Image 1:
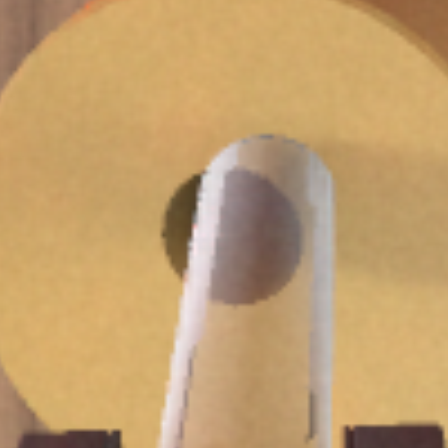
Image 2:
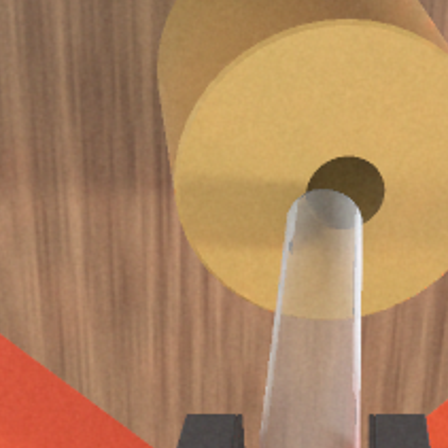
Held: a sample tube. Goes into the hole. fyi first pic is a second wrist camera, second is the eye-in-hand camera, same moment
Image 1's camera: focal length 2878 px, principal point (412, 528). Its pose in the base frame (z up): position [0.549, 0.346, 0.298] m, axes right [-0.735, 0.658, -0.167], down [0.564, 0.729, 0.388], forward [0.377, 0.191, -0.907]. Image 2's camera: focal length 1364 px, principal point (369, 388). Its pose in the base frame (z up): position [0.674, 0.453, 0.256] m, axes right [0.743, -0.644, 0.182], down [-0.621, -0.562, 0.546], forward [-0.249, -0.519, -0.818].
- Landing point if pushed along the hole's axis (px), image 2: (323, 218)
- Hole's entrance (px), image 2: (345, 193)
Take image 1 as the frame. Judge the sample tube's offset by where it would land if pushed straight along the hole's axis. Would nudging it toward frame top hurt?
Yes
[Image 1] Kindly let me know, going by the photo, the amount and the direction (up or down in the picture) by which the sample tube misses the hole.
Up, 3.9 mm
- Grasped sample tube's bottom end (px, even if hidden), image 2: (324, 221)
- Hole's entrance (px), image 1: (232, 237)
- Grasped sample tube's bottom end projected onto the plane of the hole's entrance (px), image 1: (271, 194)
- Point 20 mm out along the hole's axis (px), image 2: (369, 254)
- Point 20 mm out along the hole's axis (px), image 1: (175, 312)
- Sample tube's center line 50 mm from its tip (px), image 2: (313, 393)
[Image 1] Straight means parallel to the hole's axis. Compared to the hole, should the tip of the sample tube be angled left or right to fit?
Right.
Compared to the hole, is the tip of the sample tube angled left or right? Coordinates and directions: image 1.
Left.
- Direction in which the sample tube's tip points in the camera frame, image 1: [-0.02, -0.42, 0.91]
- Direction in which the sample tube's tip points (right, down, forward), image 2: [0.00, -0.52, 0.85]
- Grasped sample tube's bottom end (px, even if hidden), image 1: (268, 197)
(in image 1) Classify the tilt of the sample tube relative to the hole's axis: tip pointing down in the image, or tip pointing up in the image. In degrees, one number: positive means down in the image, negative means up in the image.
-1.9
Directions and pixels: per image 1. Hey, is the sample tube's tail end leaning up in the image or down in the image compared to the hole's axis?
Down
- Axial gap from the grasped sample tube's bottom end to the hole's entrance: 1.1 mm
